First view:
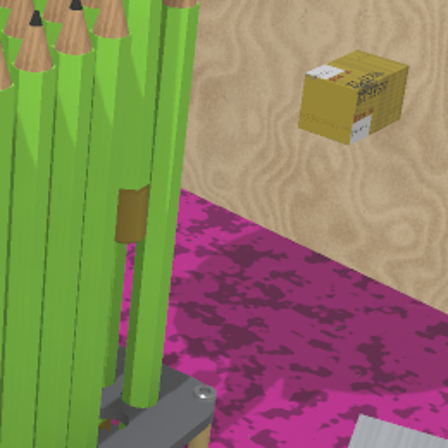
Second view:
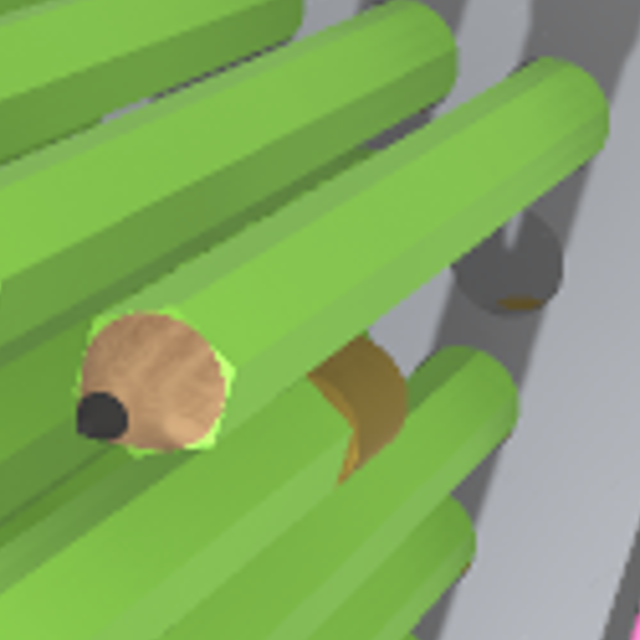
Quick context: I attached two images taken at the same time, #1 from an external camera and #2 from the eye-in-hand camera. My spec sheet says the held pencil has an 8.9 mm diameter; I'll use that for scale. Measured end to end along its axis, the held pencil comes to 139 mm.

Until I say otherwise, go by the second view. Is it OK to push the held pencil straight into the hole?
Yes. It's lined up and straight, so guide it straight in.
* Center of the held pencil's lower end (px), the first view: x=126, y=236
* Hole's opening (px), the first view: x=109, y=419
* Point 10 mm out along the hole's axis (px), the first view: x=112, y=384
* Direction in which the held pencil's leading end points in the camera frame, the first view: [0.00, 0.90, 0.44]
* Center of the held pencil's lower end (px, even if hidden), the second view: x=348, y=391
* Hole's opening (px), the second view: x=506, y=261
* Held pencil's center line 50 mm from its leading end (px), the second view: x=90, y=586
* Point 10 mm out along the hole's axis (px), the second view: x=479, y=283
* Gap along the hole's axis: 50 mm
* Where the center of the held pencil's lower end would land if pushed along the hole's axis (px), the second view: x=507, y=262
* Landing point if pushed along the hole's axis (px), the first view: x=109, y=419
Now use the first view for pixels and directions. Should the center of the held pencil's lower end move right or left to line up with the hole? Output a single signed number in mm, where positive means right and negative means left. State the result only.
0
